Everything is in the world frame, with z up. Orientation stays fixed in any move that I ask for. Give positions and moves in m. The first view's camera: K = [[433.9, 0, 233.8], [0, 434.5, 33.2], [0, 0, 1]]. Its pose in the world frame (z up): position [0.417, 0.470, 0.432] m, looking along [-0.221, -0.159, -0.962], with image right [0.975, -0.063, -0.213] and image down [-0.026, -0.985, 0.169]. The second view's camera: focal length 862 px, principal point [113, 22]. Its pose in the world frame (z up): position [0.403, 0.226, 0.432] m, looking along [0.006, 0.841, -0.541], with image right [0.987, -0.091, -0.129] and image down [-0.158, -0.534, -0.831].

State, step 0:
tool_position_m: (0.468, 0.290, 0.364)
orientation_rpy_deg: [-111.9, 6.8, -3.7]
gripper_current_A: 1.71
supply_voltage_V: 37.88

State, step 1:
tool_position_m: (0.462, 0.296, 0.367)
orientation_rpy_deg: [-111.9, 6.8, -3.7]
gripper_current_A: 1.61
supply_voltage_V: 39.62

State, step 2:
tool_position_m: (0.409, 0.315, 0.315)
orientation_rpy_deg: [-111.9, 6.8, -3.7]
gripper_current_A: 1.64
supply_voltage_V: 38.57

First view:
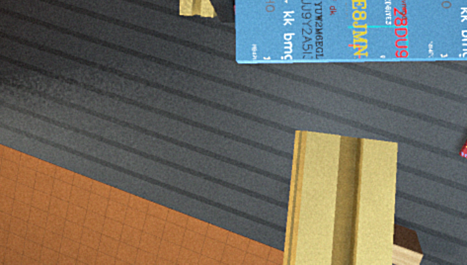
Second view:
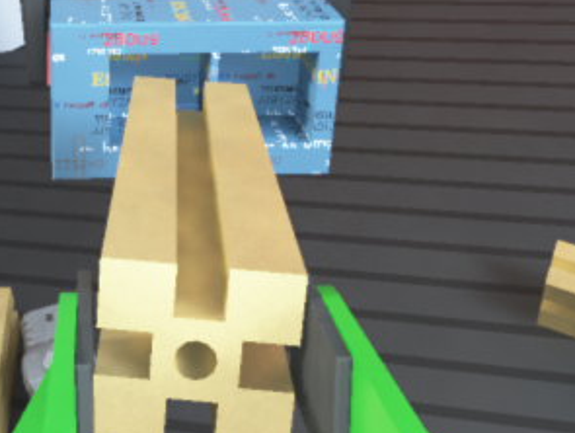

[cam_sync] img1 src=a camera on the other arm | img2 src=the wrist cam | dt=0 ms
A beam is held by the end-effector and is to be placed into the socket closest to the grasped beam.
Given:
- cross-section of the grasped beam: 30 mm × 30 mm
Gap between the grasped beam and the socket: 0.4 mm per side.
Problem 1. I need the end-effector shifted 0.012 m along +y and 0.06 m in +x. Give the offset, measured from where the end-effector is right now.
(0.060, 0.012, 0.000)
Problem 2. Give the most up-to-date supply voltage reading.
38.57 V
